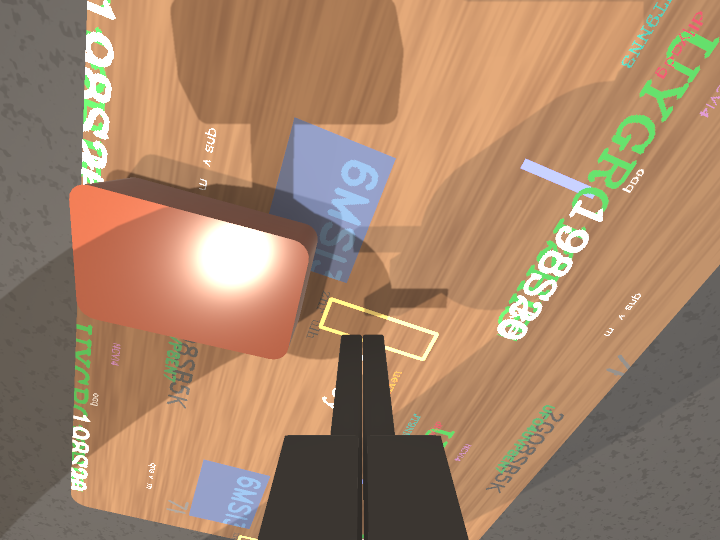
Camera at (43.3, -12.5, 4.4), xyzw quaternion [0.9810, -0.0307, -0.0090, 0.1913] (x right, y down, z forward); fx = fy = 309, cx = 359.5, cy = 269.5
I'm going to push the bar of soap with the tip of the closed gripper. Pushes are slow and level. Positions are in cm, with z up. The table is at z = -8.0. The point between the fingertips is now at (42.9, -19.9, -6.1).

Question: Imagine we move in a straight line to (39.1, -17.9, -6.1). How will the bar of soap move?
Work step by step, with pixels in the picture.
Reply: The push goes from (362, 342) to (262, 304).
In the picture, it goes mostly left.
The center of mass is at (204, 269). Projected to the push's height, it's at (195, 277).
The push's line passes through the center of mass.
Pushing left, through the center of mass, slides it with almost no turn.
Answer: It slides along with almost no turn.

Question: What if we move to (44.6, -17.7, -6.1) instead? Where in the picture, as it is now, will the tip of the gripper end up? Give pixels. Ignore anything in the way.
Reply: (404, 291)
